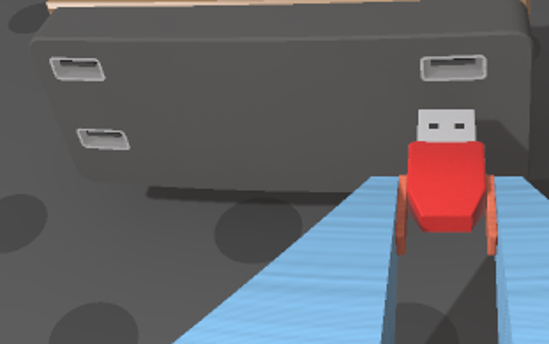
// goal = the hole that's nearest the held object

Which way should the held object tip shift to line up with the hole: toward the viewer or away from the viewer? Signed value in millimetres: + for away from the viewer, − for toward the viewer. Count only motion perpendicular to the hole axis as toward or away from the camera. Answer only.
-9.5

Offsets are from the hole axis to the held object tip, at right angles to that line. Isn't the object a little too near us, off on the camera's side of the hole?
No
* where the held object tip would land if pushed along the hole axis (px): (446, 102)
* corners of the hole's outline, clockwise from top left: (422, 59), (482, 57), (483, 76), (424, 78)
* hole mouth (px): (453, 68)

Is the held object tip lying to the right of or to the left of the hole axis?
left

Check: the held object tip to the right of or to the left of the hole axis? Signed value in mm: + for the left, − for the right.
1.5
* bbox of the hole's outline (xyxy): [422, 57, 483, 78]
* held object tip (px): (446, 116)
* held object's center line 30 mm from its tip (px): (446, 219)
